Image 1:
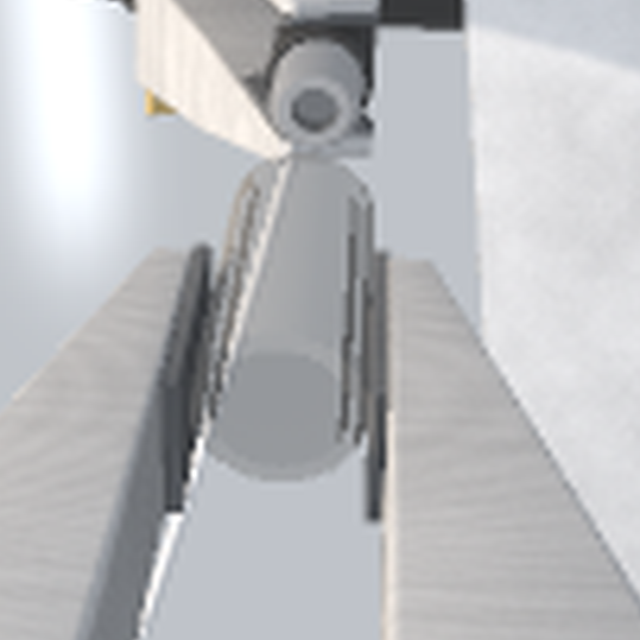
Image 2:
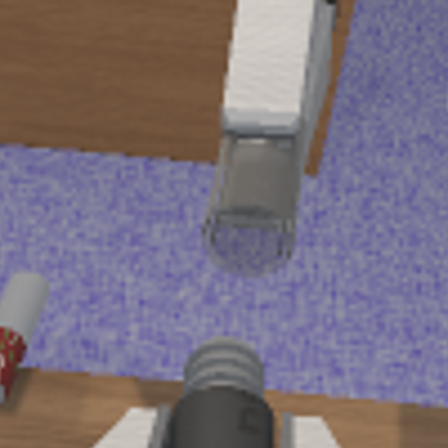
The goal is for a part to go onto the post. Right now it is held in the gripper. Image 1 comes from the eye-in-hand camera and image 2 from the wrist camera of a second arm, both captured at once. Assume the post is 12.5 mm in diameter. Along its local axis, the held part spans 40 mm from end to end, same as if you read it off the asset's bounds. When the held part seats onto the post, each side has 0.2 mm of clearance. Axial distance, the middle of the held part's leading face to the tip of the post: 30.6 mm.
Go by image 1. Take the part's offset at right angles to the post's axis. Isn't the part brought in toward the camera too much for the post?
No
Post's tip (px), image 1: [314, 110]
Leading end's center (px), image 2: [247, 242]
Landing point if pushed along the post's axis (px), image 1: [315, 133]
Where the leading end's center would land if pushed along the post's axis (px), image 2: [245, 360]
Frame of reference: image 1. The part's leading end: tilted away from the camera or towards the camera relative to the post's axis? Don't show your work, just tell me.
Towards
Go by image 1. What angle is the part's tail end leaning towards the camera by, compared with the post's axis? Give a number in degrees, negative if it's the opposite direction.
-5
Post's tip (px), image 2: [224, 359]
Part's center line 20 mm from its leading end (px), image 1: [292, 303]
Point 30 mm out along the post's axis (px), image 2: [229, 243]
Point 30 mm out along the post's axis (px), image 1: [302, 189]
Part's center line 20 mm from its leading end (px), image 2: [257, 180]
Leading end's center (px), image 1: [303, 217]
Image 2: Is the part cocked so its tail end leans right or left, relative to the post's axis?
Right
